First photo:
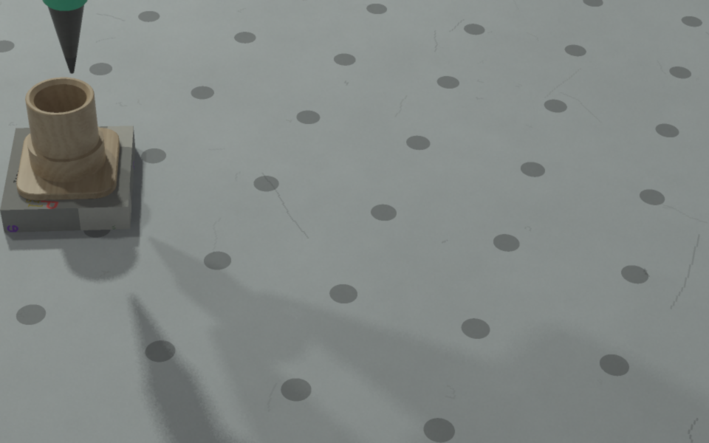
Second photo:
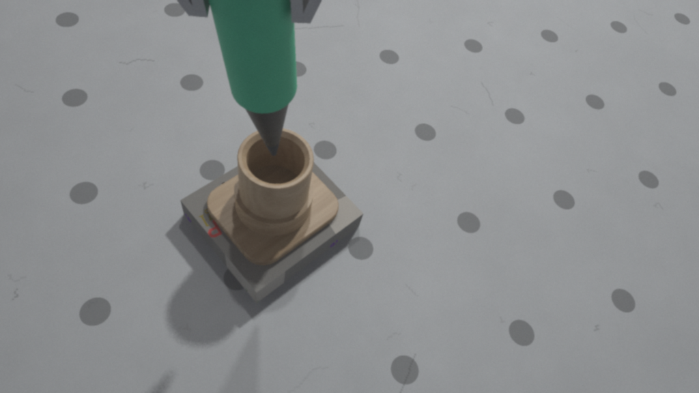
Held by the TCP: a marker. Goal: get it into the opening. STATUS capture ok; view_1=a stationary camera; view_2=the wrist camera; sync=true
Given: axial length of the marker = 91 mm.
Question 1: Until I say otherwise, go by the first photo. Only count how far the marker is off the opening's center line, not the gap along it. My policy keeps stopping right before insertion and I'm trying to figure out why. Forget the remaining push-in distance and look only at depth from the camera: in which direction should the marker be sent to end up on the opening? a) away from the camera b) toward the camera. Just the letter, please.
a
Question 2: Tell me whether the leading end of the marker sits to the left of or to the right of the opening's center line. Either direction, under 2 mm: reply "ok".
Right
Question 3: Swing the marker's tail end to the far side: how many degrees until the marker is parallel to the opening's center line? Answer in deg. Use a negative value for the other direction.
9.0
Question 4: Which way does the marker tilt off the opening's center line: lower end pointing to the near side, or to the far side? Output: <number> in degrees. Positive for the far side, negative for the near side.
9.0
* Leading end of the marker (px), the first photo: (71, 72)
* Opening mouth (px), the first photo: (59, 95)
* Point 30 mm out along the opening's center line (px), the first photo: (51, 34)
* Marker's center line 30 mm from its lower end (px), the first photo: (66, 15)
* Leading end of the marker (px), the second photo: (273, 153)
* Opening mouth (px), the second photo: (276, 156)
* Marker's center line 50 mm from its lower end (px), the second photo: (260, 61)
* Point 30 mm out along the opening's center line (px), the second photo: (278, 104)
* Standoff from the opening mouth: 16.4 mm
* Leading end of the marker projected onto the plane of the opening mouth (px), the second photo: (272, 179)
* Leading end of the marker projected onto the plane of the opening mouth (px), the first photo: (75, 104)
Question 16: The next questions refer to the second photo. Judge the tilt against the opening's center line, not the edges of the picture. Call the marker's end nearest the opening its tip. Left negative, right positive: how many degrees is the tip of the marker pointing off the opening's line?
5.0°
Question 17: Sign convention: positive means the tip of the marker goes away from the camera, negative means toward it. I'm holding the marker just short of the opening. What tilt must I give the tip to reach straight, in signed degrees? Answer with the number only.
-7.6
